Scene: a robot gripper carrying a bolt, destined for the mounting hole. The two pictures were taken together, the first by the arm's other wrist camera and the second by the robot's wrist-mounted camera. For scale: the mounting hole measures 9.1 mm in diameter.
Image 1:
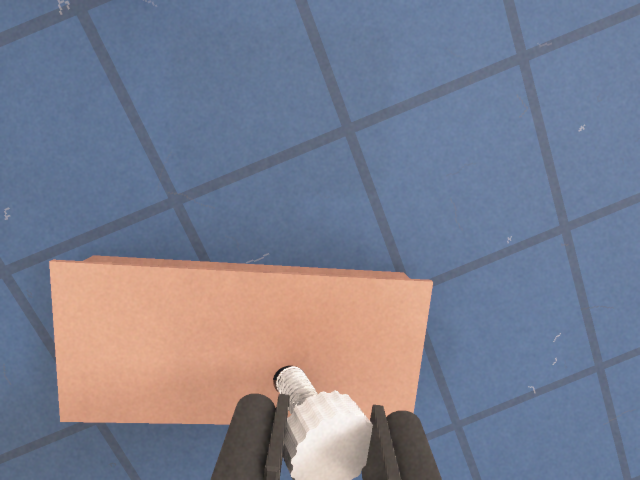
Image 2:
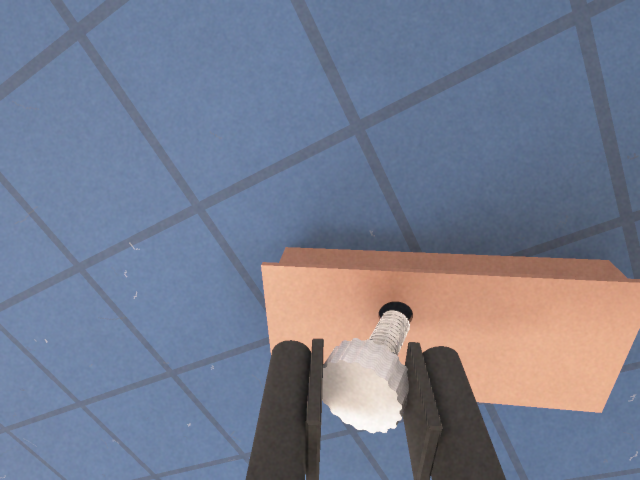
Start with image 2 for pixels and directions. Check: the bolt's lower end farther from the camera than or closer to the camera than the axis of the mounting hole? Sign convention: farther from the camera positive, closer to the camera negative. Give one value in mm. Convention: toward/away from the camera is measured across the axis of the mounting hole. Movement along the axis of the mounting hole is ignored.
+1
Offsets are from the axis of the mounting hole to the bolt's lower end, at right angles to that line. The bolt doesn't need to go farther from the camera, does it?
No, it doesn't.
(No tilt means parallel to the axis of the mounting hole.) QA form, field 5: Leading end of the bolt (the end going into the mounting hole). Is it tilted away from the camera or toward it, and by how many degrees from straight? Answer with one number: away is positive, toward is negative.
3°
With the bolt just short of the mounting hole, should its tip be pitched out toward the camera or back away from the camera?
Out toward the camera
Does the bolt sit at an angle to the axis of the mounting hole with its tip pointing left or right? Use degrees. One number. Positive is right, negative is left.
+19
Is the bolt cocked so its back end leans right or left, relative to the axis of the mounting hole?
Left
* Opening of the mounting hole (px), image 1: (289, 380)
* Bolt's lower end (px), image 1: (290, 379)
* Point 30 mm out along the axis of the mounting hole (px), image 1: (290, 469)
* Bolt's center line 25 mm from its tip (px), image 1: (330, 446)
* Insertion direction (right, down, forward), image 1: [-0.08, -0.22, 0.97]
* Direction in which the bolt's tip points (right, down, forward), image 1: [-0.40, -0.24, 0.88]
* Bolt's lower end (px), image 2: (395, 322)
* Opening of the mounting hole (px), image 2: (395, 315)
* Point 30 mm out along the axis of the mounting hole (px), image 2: (401, 410)
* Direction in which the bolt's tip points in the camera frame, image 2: [0.45, -0.41, 0.80]
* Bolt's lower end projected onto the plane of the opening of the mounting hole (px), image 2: (395, 319)
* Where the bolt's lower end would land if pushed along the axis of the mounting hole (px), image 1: (290, 376)
